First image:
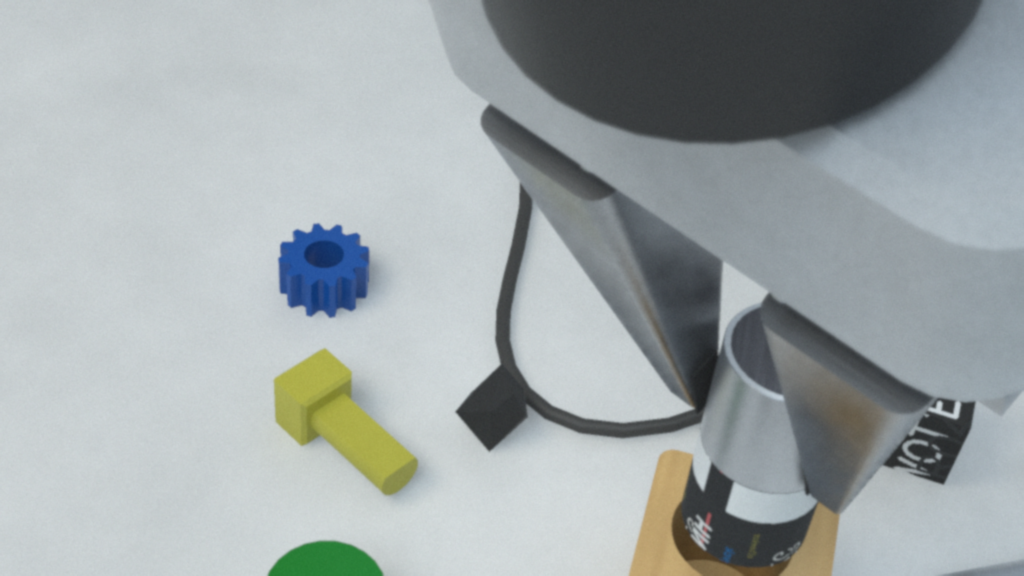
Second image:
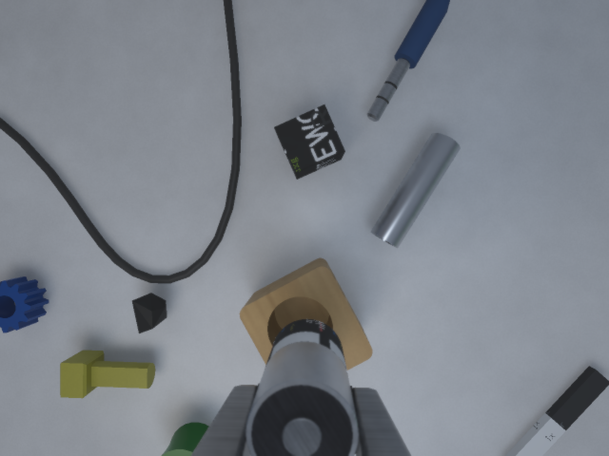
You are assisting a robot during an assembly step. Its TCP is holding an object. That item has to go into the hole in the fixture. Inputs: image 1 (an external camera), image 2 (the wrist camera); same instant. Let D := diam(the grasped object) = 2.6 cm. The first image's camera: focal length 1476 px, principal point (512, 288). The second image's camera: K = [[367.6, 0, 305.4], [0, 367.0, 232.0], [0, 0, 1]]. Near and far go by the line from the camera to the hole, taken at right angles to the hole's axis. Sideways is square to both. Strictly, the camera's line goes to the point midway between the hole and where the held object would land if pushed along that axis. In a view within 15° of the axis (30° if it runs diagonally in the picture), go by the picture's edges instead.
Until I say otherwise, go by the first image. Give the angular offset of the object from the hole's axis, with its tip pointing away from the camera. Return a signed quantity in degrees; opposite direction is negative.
0

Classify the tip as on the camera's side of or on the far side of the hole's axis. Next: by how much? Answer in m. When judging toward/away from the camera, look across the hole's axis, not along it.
Camera's side, 0.0055 m

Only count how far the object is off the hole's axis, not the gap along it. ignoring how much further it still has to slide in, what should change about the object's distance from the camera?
make it farther

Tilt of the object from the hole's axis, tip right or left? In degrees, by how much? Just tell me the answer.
Right, 1°
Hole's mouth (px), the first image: (732, 534)
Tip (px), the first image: (744, 515)
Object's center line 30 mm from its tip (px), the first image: (773, 421)
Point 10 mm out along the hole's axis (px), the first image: (741, 506)
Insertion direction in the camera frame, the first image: [-0.09, 0.70, 0.71]
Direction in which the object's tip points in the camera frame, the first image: [-0.07, 0.71, 0.70]
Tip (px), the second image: (307, 353)
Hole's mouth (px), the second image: (300, 329)
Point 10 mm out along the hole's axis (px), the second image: (299, 337)
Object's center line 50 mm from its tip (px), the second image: (301, 435)
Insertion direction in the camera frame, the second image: [0.01, -0.04, 1.00]
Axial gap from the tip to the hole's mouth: 0.0142 m
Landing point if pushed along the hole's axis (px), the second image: (307, 340)
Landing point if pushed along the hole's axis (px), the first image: (730, 555)
